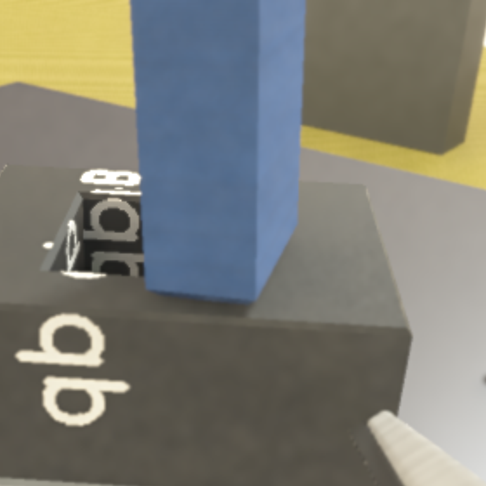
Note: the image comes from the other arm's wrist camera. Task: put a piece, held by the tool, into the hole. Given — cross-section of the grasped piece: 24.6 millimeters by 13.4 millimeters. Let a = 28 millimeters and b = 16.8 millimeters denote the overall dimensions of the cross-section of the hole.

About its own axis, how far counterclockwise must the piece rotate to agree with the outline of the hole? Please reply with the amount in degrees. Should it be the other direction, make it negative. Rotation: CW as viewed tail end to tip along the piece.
13.3

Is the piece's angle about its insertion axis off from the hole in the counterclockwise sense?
No.

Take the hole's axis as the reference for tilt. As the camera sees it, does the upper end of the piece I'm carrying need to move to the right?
Yes

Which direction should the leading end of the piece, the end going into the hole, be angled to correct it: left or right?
left

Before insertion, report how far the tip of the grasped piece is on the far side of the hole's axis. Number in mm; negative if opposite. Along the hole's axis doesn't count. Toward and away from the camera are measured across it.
-11.4

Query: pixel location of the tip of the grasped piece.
(226, 263)

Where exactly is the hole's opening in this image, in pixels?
(126, 230)

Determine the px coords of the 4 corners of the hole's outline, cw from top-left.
(82, 193), (192, 199), (180, 276), (47, 268)

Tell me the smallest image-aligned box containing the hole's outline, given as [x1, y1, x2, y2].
[47, 193, 192, 276]

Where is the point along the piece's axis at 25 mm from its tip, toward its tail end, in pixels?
(225, 59)

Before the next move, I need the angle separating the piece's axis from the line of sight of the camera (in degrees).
66.7°

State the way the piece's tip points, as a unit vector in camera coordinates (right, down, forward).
[0.03, 0.85, 0.53]

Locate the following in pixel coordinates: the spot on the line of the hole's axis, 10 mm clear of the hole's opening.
(126, 159)

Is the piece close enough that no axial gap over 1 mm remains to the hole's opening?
Yes

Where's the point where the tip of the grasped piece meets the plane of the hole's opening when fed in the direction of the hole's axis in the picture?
(226, 267)
